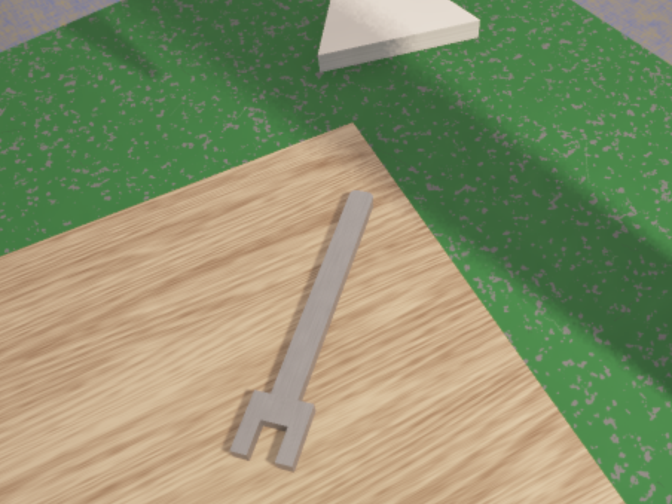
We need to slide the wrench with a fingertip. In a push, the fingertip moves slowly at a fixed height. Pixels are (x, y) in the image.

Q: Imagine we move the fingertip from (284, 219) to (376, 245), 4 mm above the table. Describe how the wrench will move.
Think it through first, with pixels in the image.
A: In the image, it goes mostly right.
The center of mass is at (313, 325).
The push's line passes above the center of mass.
Pushing right, above the center of mass, turns it clockwise.
Answer: It slides, and turns clockwise by about 20° (seen from above).
